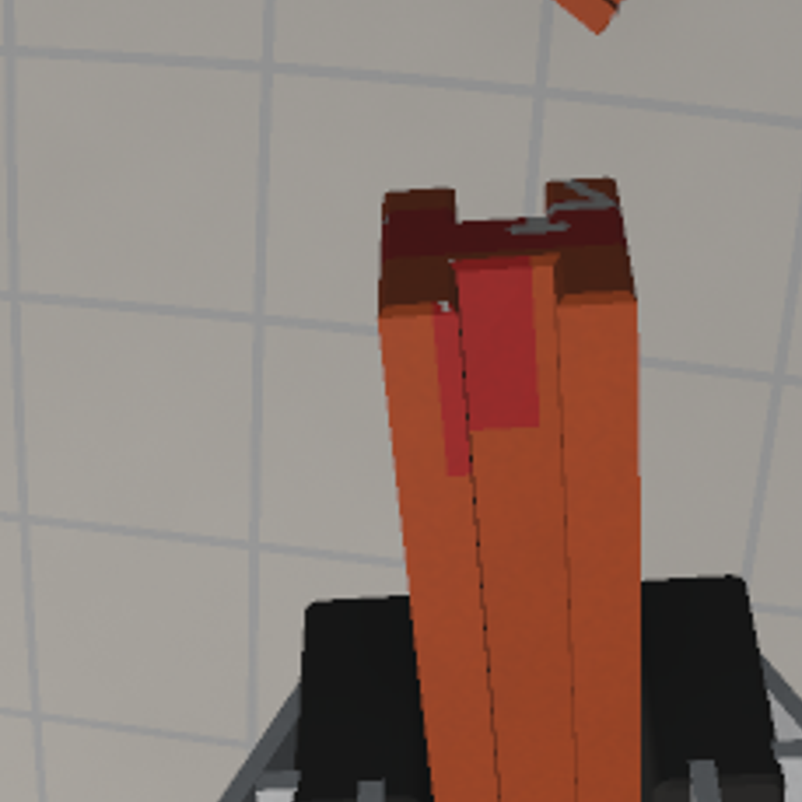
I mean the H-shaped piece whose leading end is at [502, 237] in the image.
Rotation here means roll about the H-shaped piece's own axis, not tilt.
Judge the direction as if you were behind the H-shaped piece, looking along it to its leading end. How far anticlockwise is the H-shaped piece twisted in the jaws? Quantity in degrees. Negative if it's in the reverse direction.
0
